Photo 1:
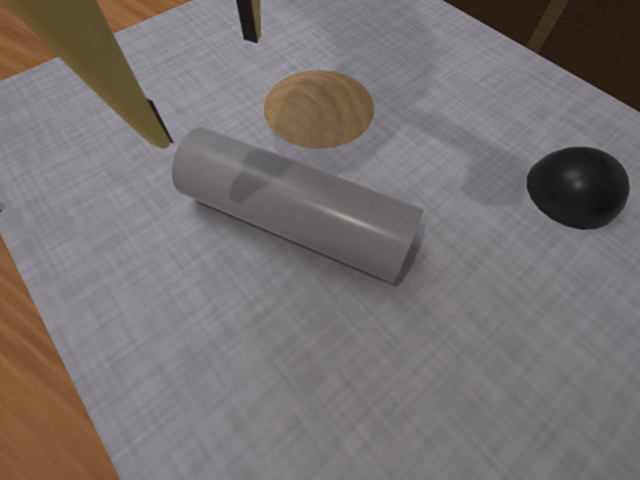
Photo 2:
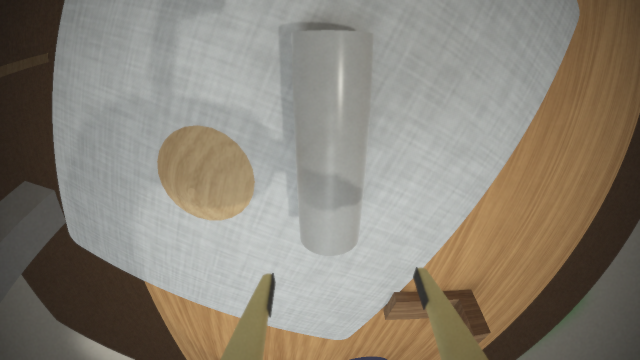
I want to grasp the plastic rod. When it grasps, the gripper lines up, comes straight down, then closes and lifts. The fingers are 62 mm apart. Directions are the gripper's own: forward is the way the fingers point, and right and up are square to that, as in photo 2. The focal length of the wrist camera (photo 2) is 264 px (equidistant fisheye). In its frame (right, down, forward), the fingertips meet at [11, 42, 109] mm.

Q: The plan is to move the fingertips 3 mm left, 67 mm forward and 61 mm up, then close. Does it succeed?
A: Yes.

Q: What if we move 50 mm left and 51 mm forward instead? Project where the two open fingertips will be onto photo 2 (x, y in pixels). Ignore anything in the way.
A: [207, 210] and [306, 210]

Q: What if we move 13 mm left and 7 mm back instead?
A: [243, 288] and [389, 286]

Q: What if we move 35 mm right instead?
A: [354, 276] and [477, 263]

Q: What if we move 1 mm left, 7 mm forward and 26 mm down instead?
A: [281, 298] and [399, 293]

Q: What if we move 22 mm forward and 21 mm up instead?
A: [275, 210] and [409, 206]

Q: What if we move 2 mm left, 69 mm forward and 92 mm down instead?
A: [296, 283] and [368, 281]

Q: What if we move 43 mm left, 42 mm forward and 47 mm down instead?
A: [229, 271] and [319, 273]
